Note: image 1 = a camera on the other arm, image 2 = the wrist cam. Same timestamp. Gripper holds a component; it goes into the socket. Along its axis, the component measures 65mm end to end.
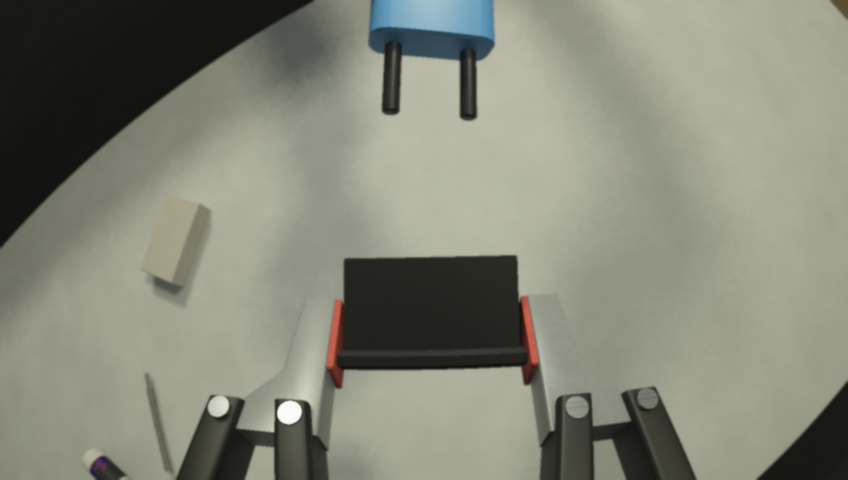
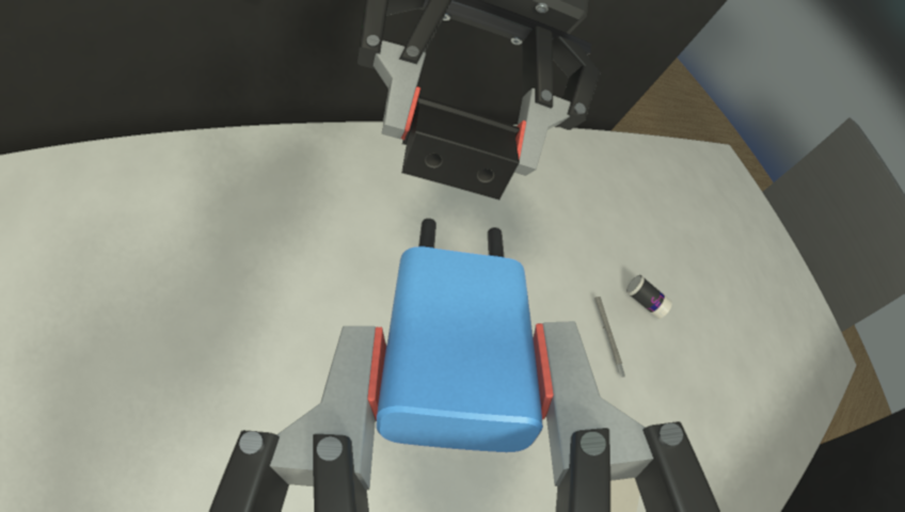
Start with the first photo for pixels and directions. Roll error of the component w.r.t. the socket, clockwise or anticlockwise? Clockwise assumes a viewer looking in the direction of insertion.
Anticlockwise
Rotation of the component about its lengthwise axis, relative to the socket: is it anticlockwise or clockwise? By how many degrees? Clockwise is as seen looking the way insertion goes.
Anticlockwise, 10°
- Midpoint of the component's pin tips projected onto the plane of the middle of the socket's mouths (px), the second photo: (461, 159)
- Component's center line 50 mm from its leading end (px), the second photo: (460, 373)
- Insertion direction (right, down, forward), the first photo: [0.02, 0.99, -0.12]
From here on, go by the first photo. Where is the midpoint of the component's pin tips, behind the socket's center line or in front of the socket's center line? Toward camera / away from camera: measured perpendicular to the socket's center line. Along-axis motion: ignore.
In front
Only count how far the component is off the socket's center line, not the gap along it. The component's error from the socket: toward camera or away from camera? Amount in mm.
Toward camera, 3.6 mm.
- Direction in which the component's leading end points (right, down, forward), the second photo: [0.02, -0.65, 0.76]
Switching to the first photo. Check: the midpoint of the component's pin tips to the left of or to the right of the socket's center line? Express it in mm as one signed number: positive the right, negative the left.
0.6
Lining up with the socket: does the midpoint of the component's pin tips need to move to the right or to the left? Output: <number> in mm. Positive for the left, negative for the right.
0.6
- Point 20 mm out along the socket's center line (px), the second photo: (459, 205)
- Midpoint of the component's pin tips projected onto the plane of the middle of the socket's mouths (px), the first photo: (433, 258)
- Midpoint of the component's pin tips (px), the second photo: (461, 227)
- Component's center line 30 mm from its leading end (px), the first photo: (431, 10)
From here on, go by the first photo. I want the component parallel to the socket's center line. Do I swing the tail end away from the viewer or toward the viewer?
Away
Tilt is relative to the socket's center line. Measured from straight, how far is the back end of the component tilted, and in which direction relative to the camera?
5°, toward the camera
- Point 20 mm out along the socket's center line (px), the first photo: (428, 176)
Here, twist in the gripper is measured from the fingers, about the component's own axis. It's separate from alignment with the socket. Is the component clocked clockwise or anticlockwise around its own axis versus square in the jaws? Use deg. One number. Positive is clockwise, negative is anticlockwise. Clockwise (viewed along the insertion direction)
10
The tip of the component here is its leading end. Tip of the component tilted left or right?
Left
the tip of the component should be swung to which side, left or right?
right
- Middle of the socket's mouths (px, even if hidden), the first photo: (430, 260)
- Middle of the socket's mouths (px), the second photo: (460, 168)
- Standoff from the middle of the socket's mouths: 34.2 mm
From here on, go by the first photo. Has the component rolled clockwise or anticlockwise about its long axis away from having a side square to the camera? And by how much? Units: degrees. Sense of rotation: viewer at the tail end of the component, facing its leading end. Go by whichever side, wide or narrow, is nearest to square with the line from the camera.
Anticlockwise, 10°
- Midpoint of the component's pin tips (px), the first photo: (430, 115)
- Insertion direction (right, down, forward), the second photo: [0.01, -0.72, 0.69]
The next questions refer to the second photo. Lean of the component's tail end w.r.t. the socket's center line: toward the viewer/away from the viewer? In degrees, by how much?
Toward, 6°
